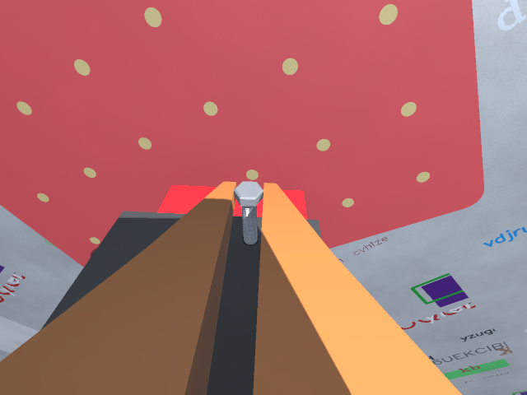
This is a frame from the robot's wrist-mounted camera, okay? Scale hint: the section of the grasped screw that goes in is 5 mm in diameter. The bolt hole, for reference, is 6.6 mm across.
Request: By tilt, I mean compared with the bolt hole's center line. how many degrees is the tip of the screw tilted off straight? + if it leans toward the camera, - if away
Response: -6.8°
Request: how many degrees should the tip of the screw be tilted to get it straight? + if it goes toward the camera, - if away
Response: +6.8°
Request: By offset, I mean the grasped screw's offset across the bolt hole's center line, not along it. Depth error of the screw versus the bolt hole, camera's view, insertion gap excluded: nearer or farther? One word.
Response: nearer
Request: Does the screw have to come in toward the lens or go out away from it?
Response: out
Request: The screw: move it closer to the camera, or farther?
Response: Farther
